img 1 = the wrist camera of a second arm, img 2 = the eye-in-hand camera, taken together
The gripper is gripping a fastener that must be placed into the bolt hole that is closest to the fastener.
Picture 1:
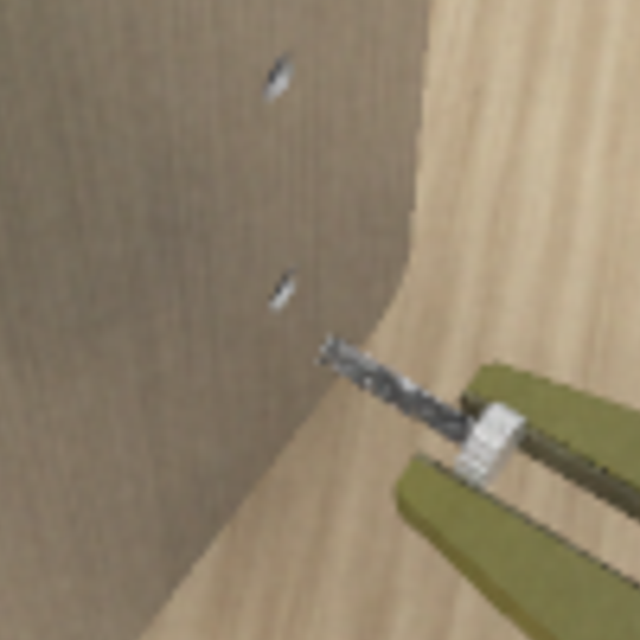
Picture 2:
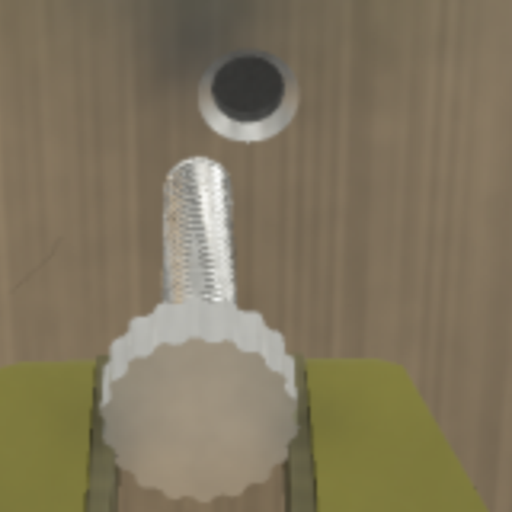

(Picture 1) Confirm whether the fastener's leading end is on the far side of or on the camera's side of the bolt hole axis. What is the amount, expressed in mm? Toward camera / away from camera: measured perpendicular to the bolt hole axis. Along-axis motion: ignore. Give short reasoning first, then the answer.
Picture 1: tip at [326, 348], bolt hole at [285, 287]
Picture 2: tip at [198, 186], bolt hole at [248, 95]
Let g be the gap along the axis, d the offset away from picture 1's camera, and s the offset downward in picture 1
s ≈ 3.6 mm
In picture 1 it looks 7.8 mm out along the axis: 0.96 g + 0.29 d = 7.8
In picture 2 it looks 5.0 mm out along the axis: 0.43 g + 0.84 d + 0.33 s = 5.0
Solving: g = 8.0 mm, d = 0.4 mm
=> 0.4 mm to the far side
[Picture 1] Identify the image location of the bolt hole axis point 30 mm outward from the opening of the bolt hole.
[502, 417]
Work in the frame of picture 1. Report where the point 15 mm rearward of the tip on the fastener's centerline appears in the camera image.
[434, 413]
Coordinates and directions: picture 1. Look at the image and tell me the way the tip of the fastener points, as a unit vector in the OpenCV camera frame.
[-0.82, -0.51, 0.27]
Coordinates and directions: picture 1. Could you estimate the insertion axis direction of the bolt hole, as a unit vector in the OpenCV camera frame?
[-0.82, -0.51, 0.27]
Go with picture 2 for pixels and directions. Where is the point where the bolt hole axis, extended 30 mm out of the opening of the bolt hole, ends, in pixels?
[262, 360]
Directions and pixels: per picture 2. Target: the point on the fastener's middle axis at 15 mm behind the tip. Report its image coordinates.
[199, 321]
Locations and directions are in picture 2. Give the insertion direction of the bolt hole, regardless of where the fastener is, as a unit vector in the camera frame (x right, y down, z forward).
[0.00, -0.54, 0.84]
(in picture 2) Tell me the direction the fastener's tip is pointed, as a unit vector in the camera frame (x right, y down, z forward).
[0.00, -0.54, 0.84]
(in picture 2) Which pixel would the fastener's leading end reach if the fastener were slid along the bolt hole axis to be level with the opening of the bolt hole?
[198, 126]
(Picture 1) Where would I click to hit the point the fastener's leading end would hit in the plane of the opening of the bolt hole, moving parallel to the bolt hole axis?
[270, 314]
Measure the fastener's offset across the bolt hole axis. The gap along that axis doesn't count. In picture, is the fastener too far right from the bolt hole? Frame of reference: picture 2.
No
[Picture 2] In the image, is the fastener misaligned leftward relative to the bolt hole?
Yes
